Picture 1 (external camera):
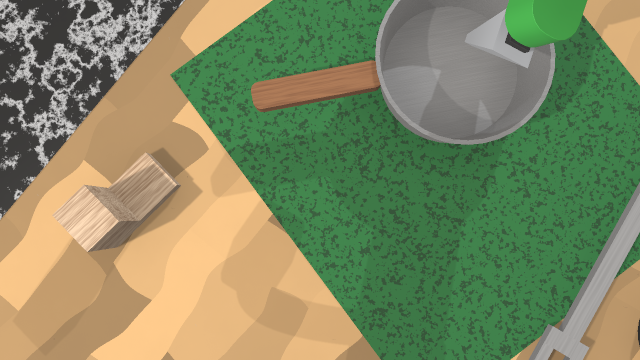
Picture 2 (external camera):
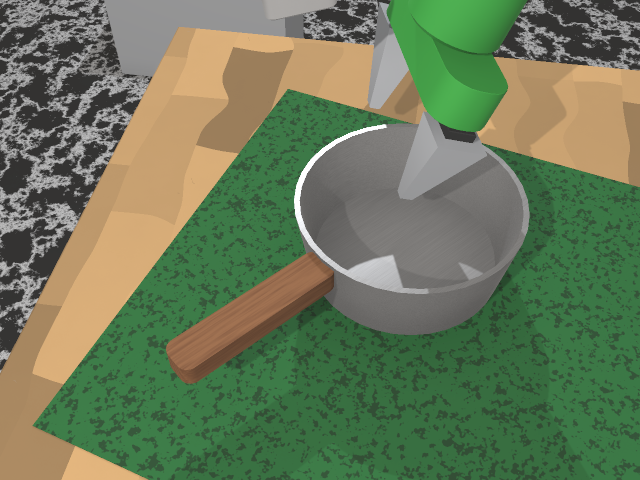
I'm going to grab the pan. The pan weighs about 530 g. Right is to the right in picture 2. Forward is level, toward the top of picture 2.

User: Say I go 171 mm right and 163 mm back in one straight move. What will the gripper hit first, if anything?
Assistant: The pan
